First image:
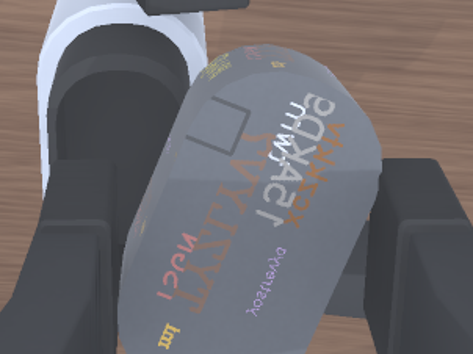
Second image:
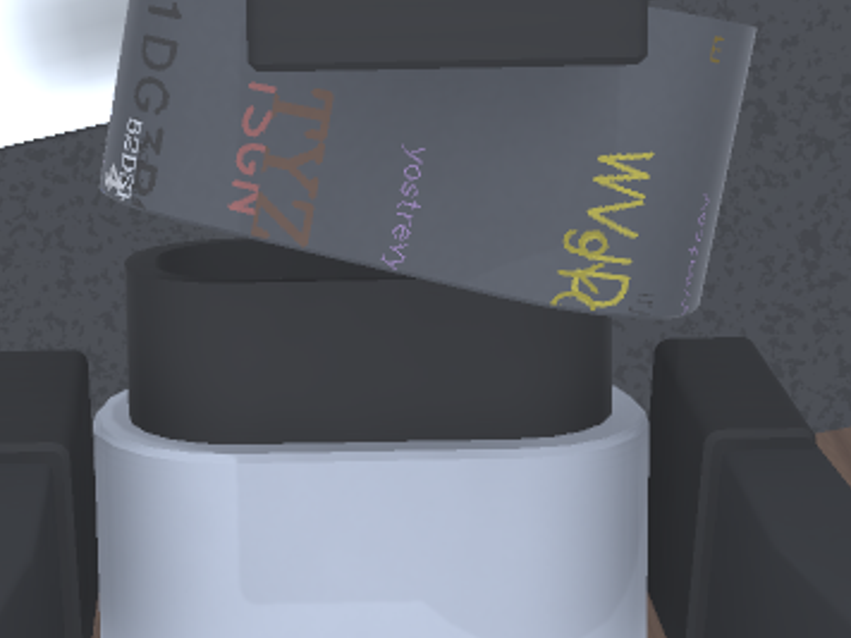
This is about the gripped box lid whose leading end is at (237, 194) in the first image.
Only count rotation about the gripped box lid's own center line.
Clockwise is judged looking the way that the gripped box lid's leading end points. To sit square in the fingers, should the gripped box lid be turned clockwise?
no

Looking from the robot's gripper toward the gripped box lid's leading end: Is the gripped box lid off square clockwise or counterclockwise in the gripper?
clockwise

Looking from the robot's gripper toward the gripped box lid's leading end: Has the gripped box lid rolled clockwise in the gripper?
yes

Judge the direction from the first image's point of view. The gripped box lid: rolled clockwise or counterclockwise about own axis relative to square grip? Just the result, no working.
clockwise

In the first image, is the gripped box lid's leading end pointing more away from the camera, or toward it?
away
